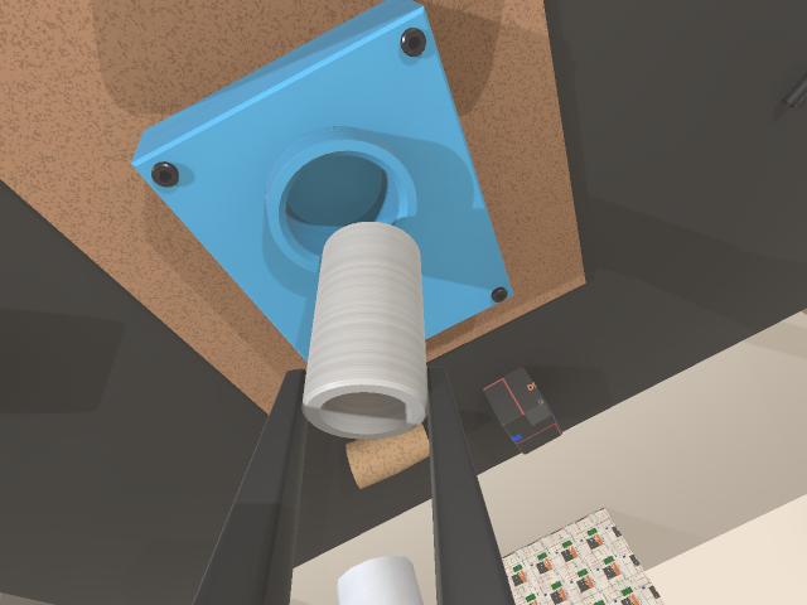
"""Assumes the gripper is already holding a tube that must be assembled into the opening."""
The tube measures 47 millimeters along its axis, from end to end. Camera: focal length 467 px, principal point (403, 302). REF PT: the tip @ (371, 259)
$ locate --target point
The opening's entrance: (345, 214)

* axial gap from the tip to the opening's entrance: 4.4 mm

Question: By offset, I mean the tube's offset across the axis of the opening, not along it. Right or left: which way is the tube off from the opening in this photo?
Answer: It's off to the right.

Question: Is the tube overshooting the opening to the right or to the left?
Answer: right
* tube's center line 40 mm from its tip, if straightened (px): (412, 359)

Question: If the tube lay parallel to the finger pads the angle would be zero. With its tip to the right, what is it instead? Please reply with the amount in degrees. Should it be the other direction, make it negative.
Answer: 0.0

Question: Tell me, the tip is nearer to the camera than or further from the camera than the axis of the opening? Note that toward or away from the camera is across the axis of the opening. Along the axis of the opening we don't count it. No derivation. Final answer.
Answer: further

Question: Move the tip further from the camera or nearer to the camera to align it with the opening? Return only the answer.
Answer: nearer
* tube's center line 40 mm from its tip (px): (366, 385)
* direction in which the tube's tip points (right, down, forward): [-0.02, -0.77, 0.64]

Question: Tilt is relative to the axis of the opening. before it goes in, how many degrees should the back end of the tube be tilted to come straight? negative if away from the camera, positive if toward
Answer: +6.8°

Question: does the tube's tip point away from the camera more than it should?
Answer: no
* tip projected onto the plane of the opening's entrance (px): (368, 250)
